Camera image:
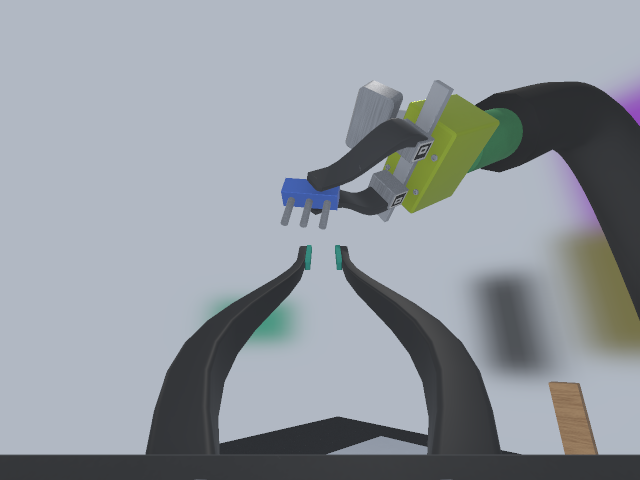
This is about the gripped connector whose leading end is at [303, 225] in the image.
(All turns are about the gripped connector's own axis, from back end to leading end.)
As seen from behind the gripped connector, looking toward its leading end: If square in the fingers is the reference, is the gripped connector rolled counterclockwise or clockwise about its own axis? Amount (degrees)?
clockwise, 12 deg
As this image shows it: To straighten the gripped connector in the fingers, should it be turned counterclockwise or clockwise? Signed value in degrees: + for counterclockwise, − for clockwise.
-12
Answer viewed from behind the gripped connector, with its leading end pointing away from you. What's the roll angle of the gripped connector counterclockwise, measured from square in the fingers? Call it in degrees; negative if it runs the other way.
-12
